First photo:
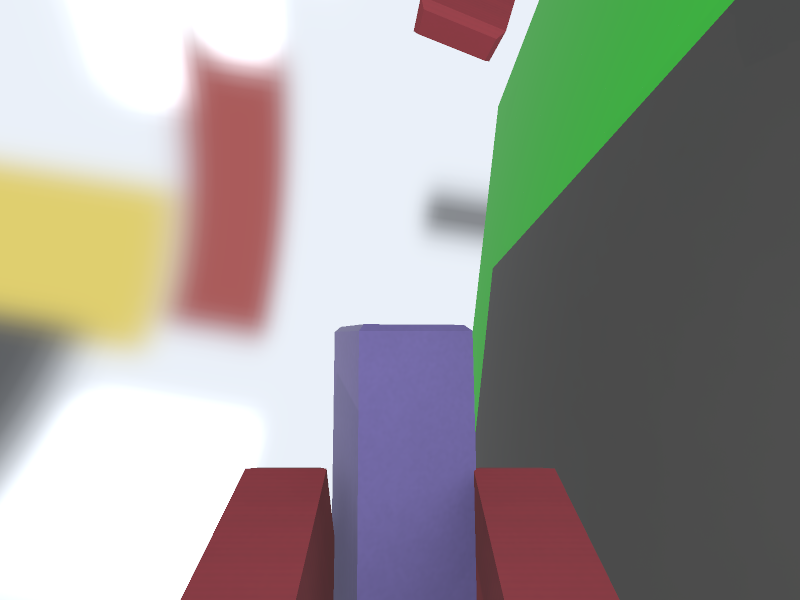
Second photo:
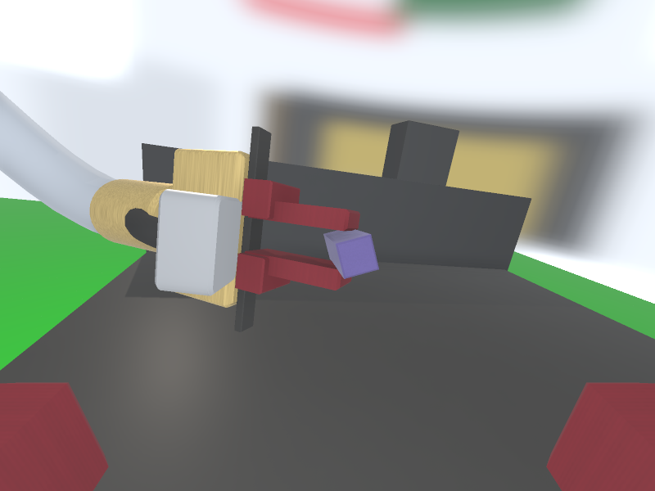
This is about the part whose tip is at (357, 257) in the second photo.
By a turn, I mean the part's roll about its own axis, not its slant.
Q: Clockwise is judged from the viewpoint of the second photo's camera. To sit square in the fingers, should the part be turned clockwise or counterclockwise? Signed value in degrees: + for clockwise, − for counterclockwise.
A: 21
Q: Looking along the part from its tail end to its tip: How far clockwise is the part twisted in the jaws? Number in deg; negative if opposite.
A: 21
